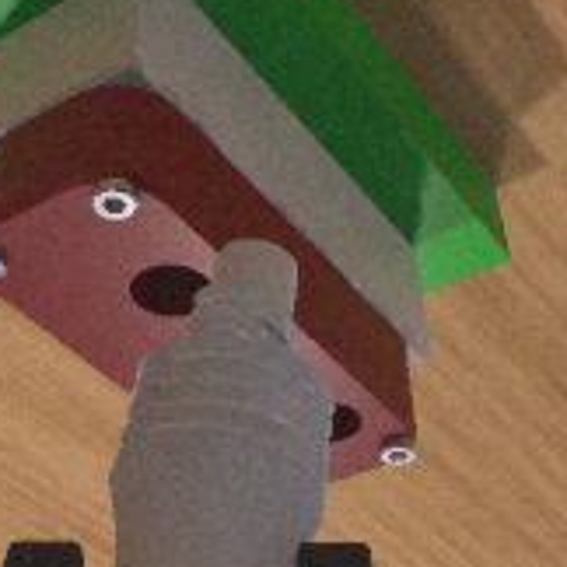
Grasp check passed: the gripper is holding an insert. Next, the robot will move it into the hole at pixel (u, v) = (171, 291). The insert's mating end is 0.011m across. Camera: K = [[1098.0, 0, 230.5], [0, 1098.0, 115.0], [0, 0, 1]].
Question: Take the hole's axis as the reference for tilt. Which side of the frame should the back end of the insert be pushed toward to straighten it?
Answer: Right

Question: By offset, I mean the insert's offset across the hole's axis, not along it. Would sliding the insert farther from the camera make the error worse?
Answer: No

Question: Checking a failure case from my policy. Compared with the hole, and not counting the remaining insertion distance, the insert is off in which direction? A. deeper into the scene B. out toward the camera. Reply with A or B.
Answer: B

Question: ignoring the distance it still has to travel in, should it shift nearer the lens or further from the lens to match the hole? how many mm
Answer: further from the lens, 17 mm

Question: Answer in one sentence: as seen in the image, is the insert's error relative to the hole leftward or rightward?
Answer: Its error is rightward.

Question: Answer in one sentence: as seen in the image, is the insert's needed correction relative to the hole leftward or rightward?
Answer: Its needed correction is leftward.
